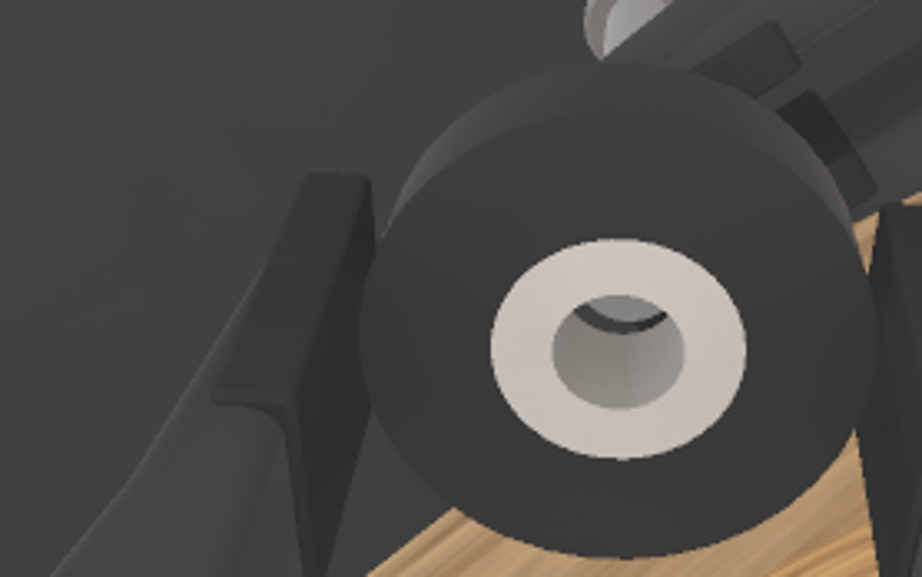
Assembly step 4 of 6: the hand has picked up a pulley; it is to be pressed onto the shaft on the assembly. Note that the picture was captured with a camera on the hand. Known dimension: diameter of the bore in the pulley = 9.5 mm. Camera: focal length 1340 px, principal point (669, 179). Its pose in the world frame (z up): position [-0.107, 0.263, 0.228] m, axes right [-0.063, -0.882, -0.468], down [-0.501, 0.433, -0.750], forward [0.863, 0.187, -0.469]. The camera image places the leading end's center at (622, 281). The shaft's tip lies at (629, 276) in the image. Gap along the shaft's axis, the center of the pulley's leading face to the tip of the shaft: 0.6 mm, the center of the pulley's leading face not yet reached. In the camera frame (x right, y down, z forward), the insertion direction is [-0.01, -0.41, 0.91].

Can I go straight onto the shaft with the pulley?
Yes. It's lined up and straight, so push it straight on.
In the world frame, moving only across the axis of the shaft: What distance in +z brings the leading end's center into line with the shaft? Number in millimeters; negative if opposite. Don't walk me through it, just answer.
-0.1
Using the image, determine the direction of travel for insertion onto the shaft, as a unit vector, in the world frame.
[0.99, 0.00, -0.12]
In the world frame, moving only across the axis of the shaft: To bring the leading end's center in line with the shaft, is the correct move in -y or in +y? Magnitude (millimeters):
-y, 0.6 mm
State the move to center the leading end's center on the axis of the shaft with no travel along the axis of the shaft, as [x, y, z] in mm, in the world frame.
[0.0, -0.6, -0.1]
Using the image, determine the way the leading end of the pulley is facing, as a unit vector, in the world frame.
[0.99, 0.00, -0.12]
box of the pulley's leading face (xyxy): [386, 60, 856, 474]
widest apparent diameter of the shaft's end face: 104 px
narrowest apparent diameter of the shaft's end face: 91 px
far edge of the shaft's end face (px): (626, 321)
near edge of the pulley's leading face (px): (633, 59)
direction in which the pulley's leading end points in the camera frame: [-0.01, -0.41, 0.91]
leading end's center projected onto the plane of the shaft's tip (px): (622, 278)
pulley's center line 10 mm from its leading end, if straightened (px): (618, 348)
